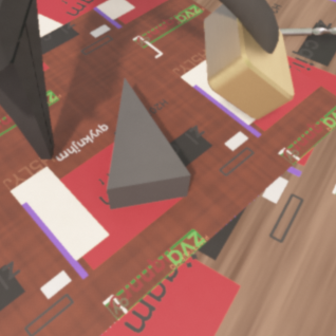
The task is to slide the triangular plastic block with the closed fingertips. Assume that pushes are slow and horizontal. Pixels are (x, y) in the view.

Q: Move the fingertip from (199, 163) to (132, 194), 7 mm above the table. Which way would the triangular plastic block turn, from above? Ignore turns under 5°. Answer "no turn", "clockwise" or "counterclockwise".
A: clockwise
